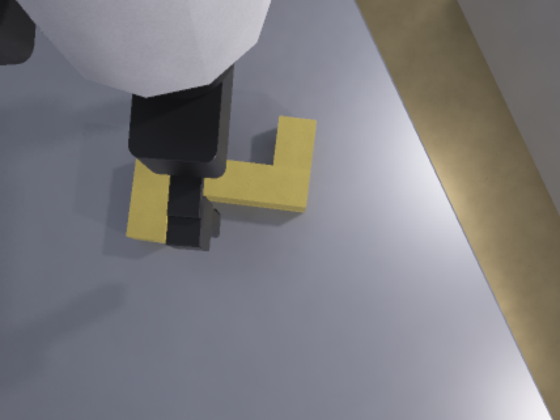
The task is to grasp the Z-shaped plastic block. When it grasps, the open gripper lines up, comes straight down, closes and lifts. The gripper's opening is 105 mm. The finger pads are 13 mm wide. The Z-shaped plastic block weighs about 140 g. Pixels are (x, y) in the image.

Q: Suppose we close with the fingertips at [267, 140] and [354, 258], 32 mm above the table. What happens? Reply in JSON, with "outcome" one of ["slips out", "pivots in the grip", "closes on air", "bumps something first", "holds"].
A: {"outcome": "closes on air"}
